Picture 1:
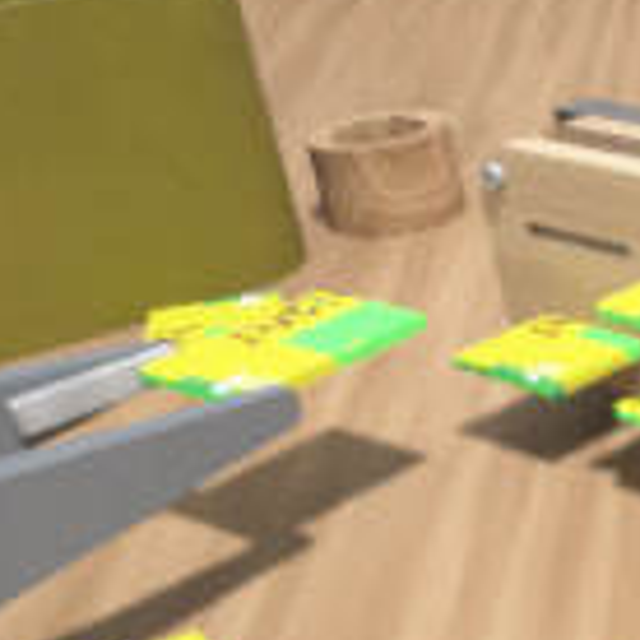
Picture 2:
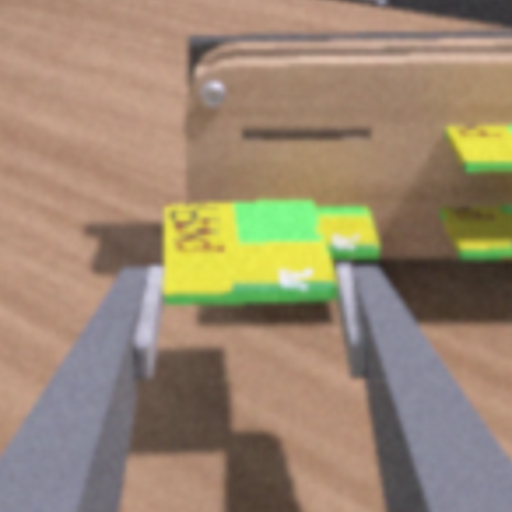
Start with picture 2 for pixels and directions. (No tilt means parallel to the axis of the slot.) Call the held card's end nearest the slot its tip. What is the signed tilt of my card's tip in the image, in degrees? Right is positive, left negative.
-3°
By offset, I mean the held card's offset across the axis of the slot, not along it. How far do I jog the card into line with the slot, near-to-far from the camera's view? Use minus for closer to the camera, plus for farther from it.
-2 mm
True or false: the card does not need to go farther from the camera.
True
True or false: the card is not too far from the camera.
False
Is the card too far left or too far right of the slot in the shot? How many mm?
Left, 13 mm
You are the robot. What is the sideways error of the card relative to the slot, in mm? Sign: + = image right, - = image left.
-13 mm
